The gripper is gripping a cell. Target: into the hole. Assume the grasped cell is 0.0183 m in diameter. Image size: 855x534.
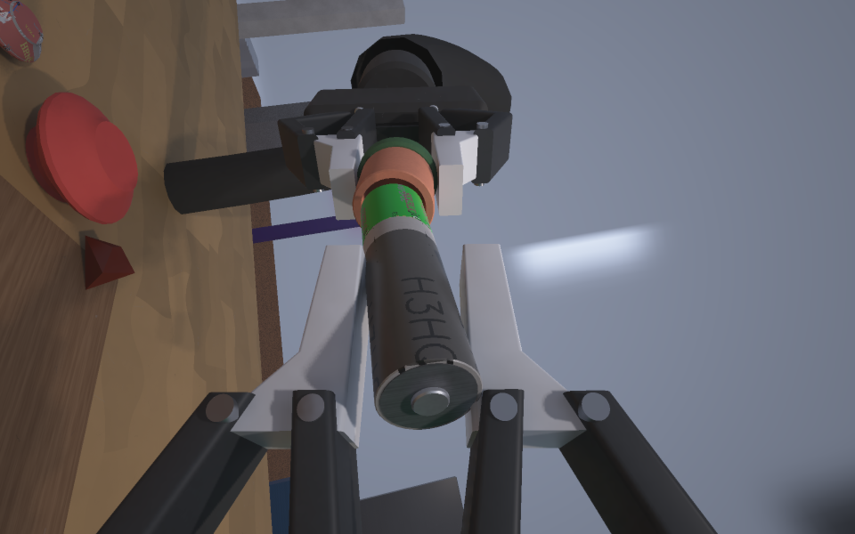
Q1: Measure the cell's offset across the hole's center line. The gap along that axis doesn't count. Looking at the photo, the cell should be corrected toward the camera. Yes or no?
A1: No

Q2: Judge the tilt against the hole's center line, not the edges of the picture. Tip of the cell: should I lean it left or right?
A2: Right.
